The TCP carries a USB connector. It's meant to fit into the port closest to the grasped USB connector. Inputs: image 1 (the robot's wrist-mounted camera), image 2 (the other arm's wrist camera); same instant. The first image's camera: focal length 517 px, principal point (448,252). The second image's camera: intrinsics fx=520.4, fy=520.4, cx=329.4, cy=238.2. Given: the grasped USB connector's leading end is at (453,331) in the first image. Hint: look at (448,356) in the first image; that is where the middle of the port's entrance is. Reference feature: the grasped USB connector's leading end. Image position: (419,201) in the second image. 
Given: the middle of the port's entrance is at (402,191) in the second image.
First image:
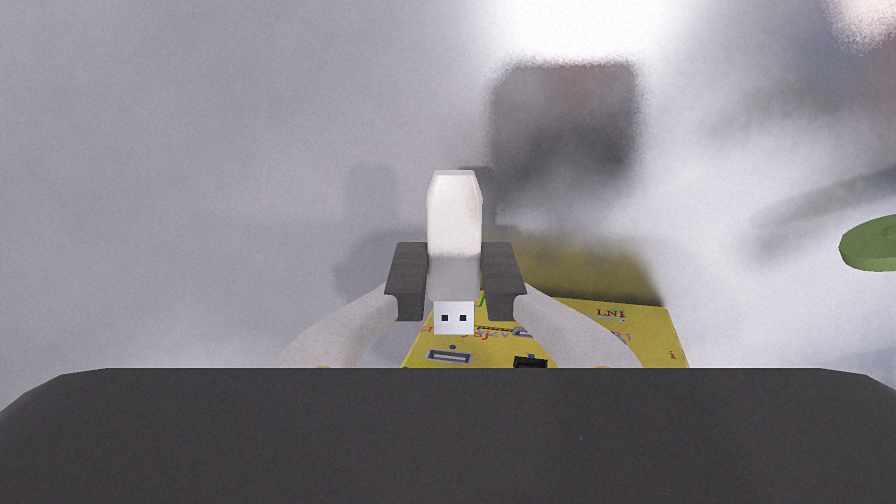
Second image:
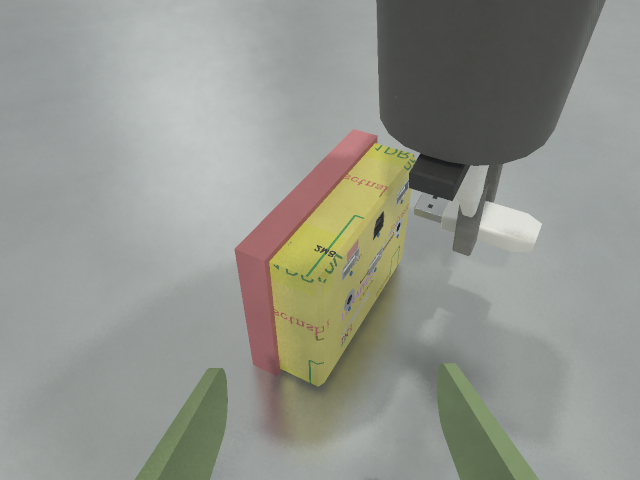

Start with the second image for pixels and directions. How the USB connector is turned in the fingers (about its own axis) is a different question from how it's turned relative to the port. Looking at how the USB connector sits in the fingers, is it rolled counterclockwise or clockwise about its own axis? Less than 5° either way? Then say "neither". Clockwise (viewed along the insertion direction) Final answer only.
neither
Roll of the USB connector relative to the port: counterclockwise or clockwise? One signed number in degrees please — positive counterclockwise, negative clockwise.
13
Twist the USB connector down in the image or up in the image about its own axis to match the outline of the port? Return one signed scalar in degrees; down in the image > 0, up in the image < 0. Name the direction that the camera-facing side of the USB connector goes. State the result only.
-13
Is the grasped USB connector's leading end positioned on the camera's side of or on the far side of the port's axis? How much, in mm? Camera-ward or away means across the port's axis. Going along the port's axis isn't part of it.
0.2 mm to the camera's side
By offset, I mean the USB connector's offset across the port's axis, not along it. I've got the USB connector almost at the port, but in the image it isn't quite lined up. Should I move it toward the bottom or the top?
top
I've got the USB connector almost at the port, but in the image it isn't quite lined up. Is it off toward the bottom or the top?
bottom
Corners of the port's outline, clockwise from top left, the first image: (430,349), (470,354), (467,363), (426,358)
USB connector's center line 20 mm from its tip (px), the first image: (454,269)
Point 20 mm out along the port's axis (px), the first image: (449,296)
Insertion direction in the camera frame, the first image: [0.00, 0.94, 0.35]
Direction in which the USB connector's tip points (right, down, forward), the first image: [0.00, 0.94, 0.35]
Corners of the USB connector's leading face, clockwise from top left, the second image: (425,187), (424,194), (413,214), (414,207)
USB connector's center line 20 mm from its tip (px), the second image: (466,215)
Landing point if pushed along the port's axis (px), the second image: (401,195)
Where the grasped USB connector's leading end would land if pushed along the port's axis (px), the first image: (453,354)
